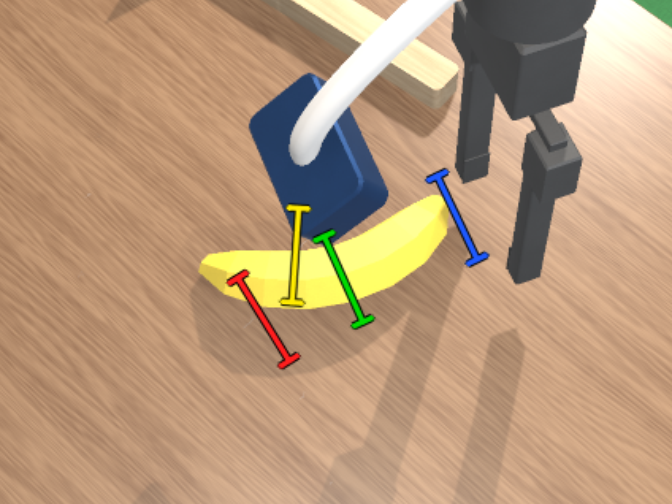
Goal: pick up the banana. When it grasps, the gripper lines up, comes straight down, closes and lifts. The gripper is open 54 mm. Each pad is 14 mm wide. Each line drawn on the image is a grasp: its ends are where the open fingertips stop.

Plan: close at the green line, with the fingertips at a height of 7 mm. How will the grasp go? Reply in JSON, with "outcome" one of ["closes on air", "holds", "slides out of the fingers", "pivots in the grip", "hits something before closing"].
{"outcome": "holds"}
